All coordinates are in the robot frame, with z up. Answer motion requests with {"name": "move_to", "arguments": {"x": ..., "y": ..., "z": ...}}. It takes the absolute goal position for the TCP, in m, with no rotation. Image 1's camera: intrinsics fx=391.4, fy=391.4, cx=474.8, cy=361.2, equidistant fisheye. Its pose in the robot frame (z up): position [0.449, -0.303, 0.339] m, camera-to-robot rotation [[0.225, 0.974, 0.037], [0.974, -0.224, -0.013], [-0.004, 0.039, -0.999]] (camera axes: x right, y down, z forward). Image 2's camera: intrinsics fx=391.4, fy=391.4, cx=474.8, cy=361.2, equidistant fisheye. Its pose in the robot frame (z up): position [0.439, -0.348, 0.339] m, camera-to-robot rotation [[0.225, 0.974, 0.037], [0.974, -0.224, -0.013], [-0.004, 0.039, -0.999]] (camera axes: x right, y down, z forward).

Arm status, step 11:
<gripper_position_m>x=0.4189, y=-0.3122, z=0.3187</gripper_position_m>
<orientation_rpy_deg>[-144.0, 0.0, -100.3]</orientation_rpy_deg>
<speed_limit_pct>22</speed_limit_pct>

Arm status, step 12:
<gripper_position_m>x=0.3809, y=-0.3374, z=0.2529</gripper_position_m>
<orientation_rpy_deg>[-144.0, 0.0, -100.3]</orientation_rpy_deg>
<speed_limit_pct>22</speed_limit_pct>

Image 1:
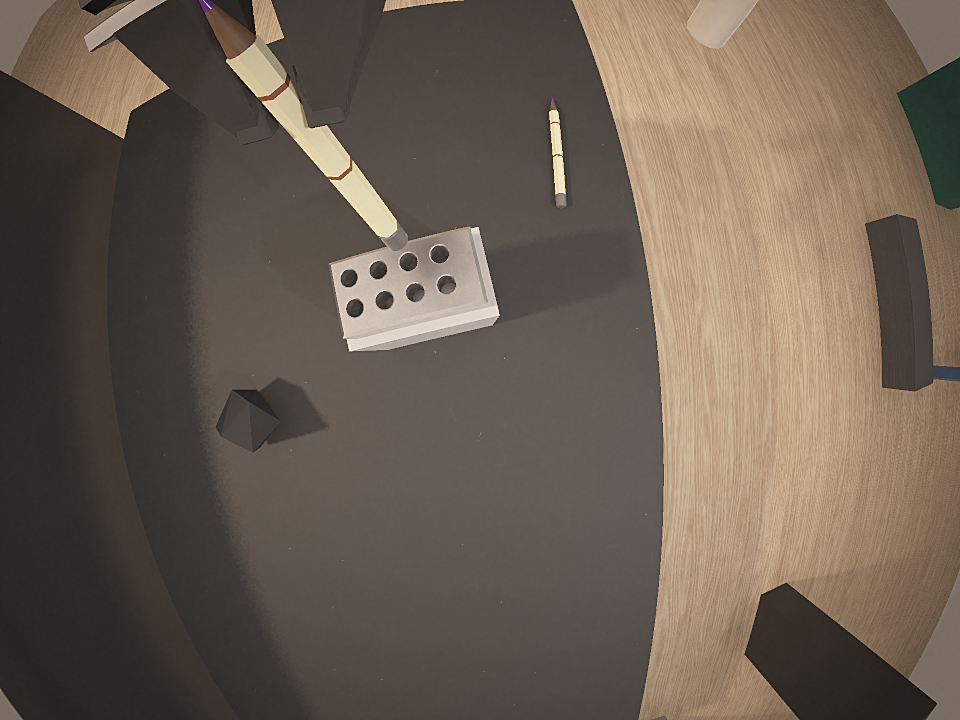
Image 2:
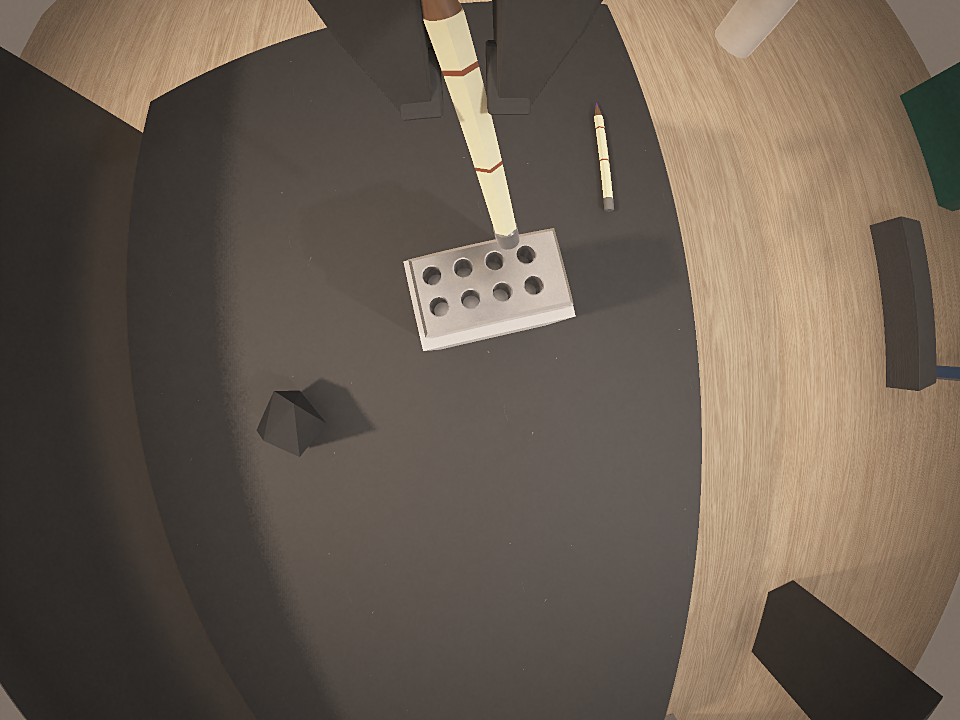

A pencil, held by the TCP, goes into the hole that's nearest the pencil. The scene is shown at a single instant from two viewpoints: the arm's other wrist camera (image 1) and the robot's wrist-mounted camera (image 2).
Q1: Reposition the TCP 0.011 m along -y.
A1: {"name": "move_to", "arguments": {"x": 0.3809, "y": -0.3484, "z": 0.2529}}

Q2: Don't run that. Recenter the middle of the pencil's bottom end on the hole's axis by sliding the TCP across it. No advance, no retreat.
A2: {"name": "move_to", "arguments": {"x": 0.3787, "y": -0.3406, "z": 0.2529}}
